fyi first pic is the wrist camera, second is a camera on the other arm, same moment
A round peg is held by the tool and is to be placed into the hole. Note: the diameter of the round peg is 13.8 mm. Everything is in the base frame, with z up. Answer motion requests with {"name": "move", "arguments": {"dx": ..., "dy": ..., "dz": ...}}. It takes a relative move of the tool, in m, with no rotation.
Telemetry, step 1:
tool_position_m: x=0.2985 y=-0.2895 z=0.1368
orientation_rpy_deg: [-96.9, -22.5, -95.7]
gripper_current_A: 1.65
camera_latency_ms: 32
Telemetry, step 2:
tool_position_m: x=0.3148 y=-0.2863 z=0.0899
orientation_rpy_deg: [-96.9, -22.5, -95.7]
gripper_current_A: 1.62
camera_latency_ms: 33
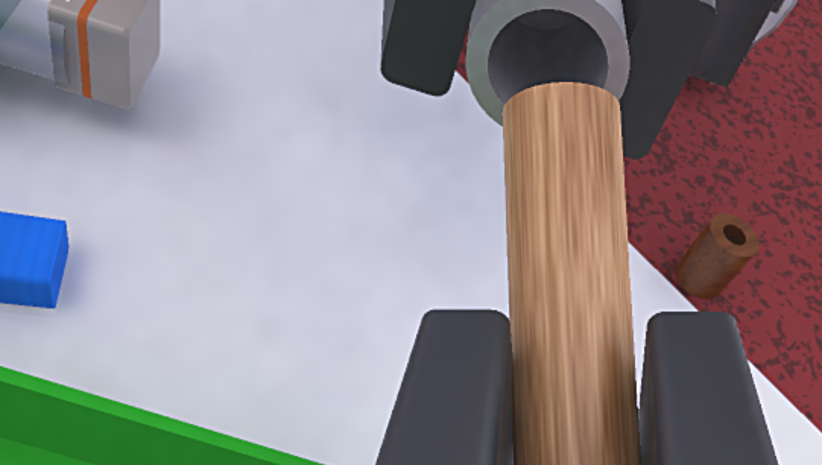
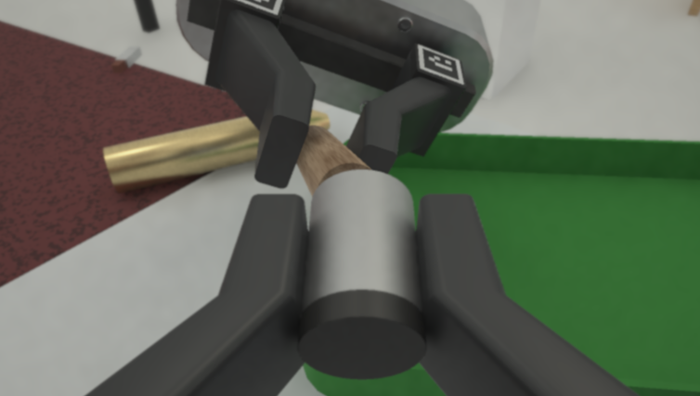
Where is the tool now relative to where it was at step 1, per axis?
x=0.0163 y=0.0032 z=-0.0469
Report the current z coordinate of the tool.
0.0899
